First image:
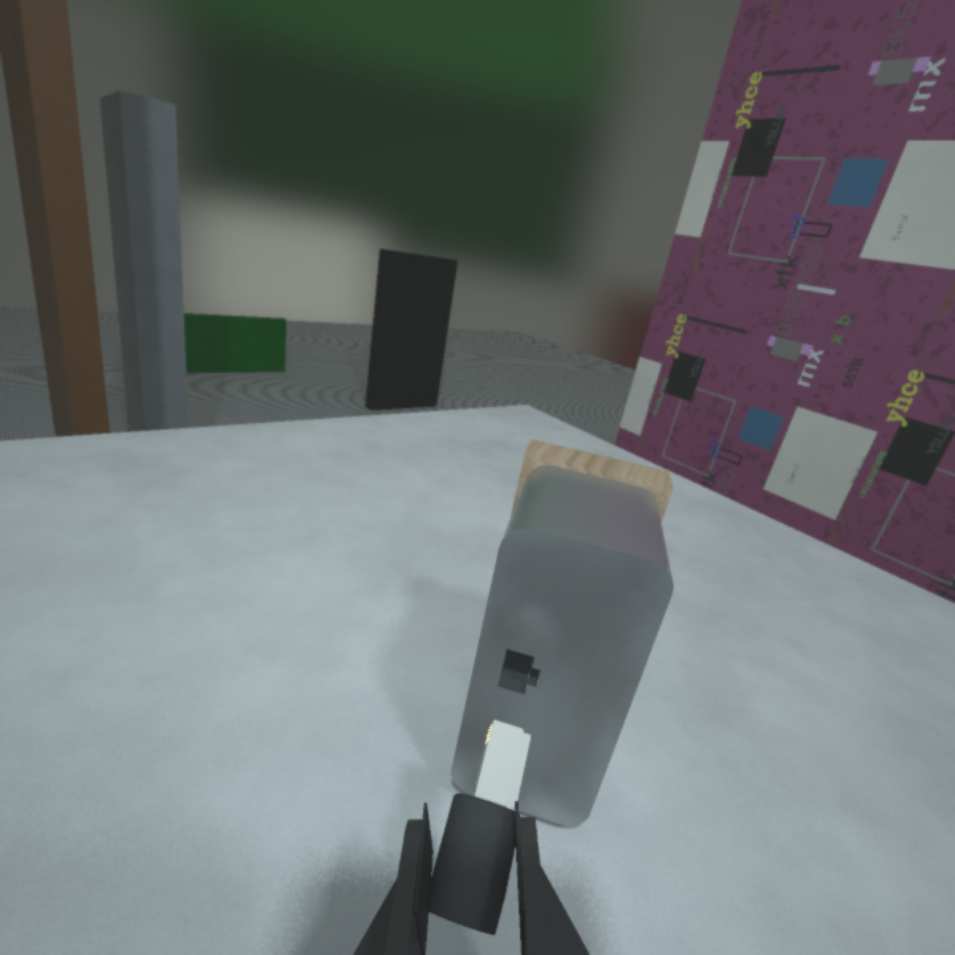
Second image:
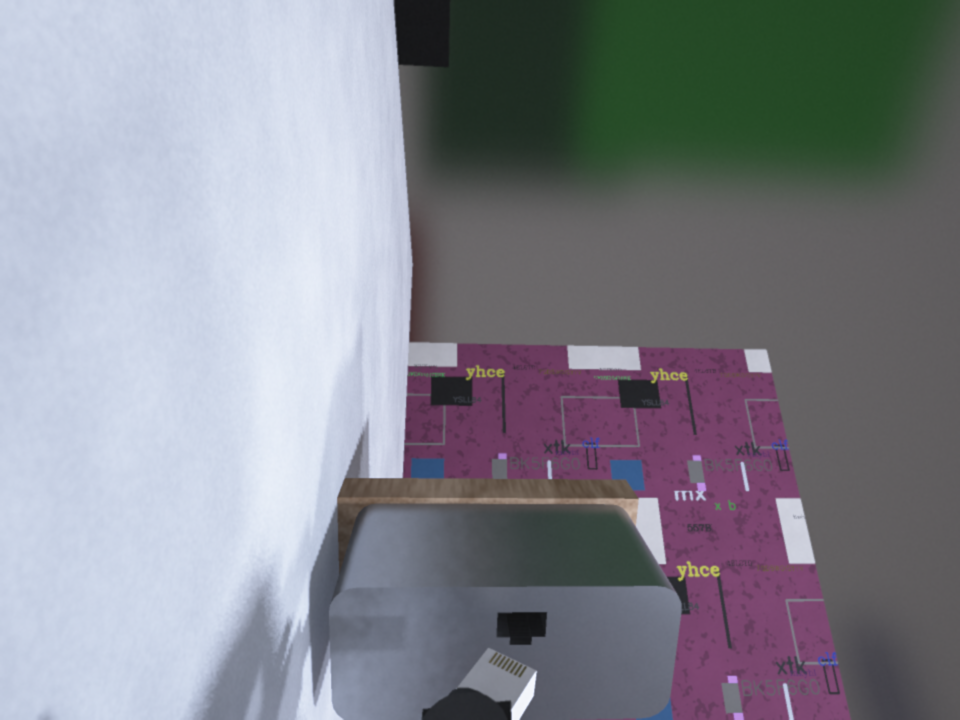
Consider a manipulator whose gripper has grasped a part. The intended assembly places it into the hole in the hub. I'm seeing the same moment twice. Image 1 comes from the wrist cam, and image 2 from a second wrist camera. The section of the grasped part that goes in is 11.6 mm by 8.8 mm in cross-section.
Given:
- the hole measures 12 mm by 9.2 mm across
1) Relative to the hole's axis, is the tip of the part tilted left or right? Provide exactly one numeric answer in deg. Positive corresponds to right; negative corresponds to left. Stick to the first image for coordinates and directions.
1

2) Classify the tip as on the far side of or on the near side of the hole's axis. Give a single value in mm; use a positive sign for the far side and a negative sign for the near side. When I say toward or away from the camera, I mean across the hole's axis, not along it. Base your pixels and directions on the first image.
4

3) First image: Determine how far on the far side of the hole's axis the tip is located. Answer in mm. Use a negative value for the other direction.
4

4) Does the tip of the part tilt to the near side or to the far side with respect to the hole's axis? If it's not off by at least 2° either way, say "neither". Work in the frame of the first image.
Near side

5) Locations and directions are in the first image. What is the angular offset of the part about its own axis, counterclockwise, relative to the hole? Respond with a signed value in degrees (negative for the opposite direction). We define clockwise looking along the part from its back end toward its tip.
-3

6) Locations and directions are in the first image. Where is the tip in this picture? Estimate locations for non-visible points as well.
[505, 728]

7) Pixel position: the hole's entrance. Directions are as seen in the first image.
[515, 672]

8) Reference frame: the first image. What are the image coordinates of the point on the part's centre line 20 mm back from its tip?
[481, 831]

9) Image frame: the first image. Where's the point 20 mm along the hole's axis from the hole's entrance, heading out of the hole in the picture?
[500, 736]

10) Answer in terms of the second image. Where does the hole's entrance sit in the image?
[521, 624]

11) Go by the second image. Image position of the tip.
[511, 670]

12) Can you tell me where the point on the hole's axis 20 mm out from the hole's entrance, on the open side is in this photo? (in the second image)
[533, 689]

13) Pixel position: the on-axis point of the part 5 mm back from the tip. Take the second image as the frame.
[500, 686]

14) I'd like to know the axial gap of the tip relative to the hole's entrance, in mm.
14 mm

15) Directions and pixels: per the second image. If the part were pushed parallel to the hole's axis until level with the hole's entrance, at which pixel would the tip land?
[504, 627]

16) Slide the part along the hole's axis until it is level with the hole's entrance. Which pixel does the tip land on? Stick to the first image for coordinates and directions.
[515, 685]
